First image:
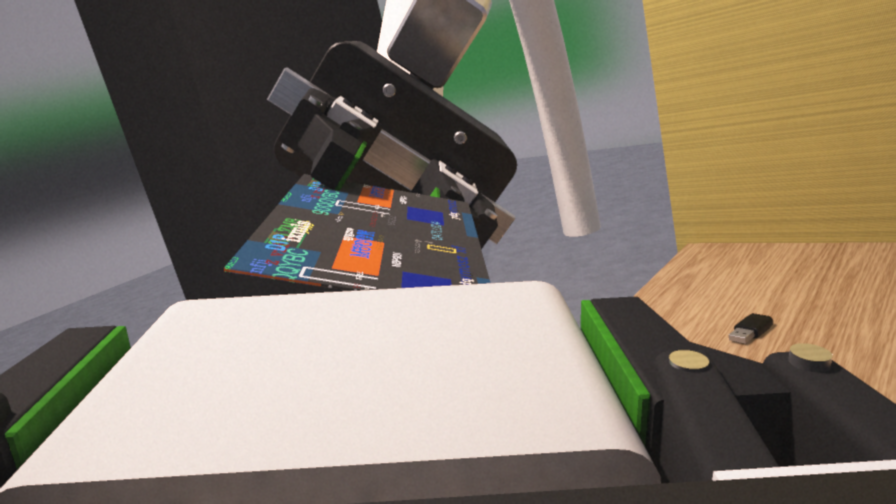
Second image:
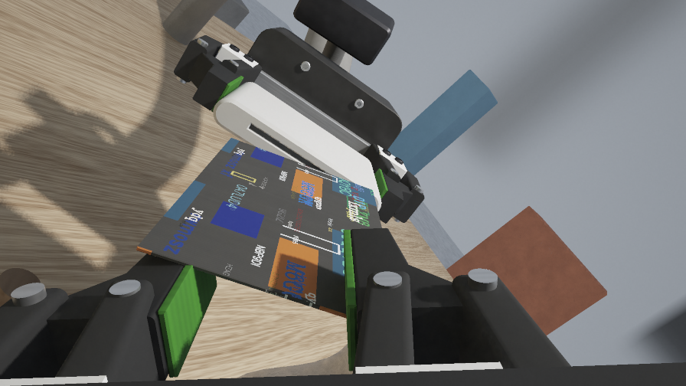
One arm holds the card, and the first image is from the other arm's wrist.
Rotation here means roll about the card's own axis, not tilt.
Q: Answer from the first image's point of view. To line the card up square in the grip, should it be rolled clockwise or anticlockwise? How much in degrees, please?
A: clockwise, 23 degrees
